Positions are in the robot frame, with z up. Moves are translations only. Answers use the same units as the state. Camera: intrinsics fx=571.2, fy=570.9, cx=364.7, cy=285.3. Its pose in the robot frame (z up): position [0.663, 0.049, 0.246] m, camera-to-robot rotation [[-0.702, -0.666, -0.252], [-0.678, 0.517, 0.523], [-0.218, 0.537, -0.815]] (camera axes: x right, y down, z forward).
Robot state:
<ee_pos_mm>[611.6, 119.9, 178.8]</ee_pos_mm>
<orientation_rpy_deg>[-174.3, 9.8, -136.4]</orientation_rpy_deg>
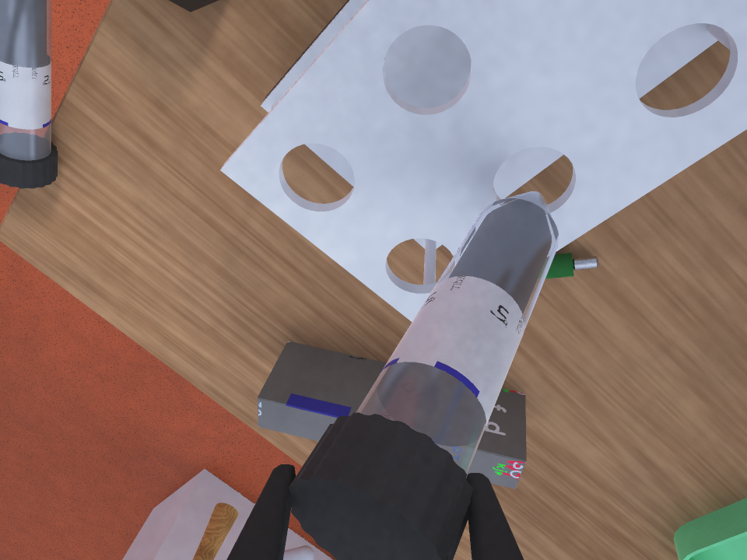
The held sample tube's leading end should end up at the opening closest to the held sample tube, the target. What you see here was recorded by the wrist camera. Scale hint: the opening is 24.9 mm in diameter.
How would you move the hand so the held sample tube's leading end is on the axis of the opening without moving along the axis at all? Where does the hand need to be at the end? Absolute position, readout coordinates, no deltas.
[615.1, 117.1, 179.3]
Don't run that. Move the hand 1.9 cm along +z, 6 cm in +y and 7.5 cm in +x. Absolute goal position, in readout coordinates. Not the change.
[686.6, 179.9, 197.8]
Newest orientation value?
[-174.3, 9.8, -136.4]
